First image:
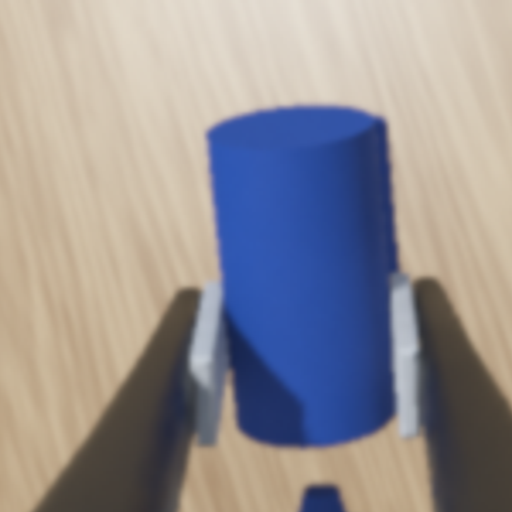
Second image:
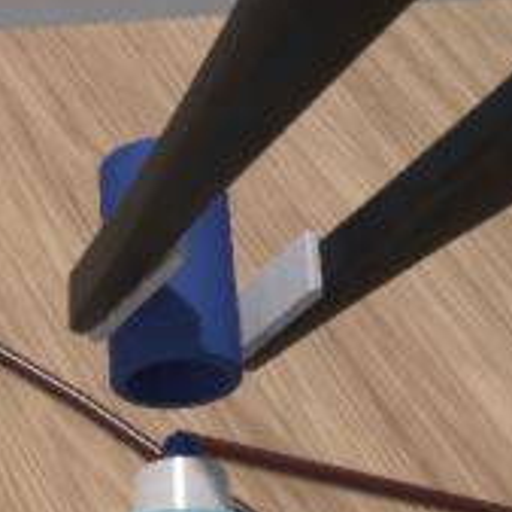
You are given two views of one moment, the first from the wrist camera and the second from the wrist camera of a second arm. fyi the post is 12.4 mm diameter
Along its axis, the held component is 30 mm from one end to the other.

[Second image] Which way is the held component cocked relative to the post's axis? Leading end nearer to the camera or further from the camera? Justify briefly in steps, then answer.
Leading end at [177, 382]
10 mm back along its center line: [172, 308]
If it were straight, that would be at [174, 310]
The difference has a component of 1.5 px nearer to the camera
At about 4.0 px/mm, that's 1.5 / 4.0 = 0.4 mm
Its rear end leans asin(0.4 / 10) = 2° that way, so its leading end points further from the camera
Answer: Further

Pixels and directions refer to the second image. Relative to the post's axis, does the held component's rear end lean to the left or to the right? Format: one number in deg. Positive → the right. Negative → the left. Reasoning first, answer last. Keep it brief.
Leading end at [177, 382]
10 mm back along its center line: [172, 308]
If it were straight, that would be at [174, 310]
The difference has a component of 2.1 px to the left
At about 8.09 px/mm, that's 2.1 / 8.09 = 0.3 mm
Its rear end leans asin(0.3 / 10) = 2° that way, so its leading end points to the right
Answer: -2

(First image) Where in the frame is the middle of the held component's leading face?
[317, 416]

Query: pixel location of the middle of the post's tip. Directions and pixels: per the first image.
[321, 489]

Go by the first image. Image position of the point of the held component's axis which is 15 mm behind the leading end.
[303, 272]

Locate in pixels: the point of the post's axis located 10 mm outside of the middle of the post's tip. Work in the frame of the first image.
[316, 394]

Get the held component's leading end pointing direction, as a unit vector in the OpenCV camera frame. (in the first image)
[0.09, 0.97, 0.21]

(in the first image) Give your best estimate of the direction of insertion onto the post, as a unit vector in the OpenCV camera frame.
[0.04, 0.98, 0.19]

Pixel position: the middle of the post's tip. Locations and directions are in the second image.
[180, 439]

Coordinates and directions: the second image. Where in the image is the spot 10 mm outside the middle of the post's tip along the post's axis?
[176, 364]

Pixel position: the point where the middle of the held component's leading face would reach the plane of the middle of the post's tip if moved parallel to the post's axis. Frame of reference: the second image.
[179, 439]

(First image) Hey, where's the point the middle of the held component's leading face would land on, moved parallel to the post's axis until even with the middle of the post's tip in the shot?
[321, 489]

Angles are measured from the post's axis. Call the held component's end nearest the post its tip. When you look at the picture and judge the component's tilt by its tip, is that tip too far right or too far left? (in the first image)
The tip is too far right.

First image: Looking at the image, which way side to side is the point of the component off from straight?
Right
